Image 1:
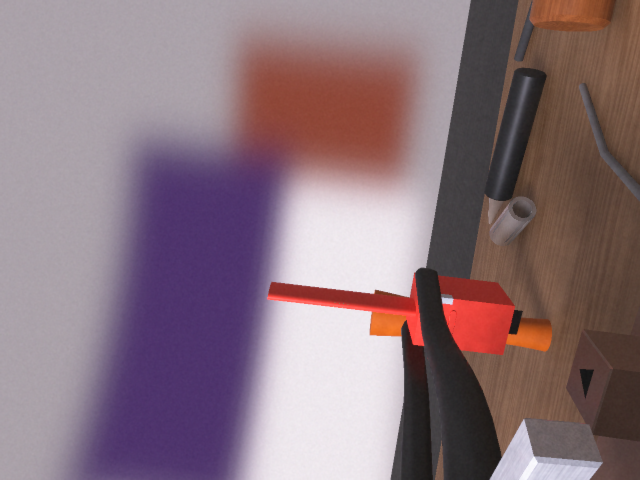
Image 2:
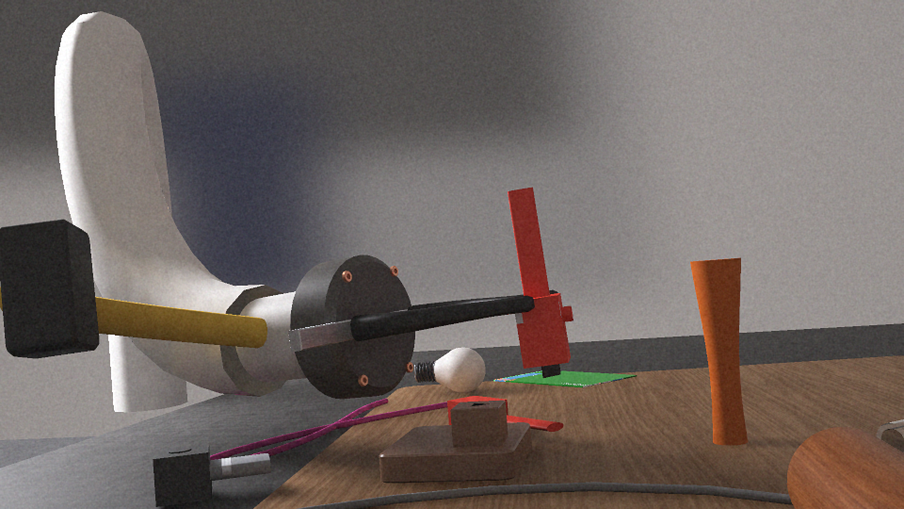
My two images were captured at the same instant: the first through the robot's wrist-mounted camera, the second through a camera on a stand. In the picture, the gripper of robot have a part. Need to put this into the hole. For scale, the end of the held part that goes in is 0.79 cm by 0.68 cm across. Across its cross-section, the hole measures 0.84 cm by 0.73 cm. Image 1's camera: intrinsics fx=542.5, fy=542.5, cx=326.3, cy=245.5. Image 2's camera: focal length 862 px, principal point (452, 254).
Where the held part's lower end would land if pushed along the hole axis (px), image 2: (551, 401)
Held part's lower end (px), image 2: (549, 376)
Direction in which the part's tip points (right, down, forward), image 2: [0.15, 0.99, -0.02]
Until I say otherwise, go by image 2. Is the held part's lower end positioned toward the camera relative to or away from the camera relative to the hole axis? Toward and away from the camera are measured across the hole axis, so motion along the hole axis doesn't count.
Toward
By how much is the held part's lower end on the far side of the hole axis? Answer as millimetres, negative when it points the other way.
-4.7
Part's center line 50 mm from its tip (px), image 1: (351, 300)
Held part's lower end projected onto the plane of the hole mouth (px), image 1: (551, 323)
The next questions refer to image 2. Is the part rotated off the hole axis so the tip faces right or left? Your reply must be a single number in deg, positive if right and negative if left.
+5
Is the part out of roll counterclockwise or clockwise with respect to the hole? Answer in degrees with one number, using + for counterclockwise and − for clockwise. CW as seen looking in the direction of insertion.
+1
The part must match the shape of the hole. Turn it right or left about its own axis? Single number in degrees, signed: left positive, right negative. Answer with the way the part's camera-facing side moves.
+1
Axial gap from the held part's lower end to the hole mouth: 10.0 mm
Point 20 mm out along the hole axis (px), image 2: (474, 354)
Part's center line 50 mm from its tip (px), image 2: (529, 250)
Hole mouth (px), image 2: (478, 404)
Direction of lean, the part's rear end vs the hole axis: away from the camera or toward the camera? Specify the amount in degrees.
Toward, 1°
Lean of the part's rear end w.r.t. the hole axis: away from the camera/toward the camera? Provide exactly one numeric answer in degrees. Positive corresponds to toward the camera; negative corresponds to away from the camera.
+1
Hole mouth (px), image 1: (586, 379)
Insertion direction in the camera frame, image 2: [0.08, 1.00, -0.02]
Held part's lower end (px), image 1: (517, 319)
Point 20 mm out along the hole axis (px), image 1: (504, 368)
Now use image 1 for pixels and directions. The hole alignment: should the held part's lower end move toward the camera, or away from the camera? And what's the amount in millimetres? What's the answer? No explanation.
Toward, 26.2 mm
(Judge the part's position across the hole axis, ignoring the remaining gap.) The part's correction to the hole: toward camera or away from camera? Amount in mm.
Toward camera, 26.2 mm.
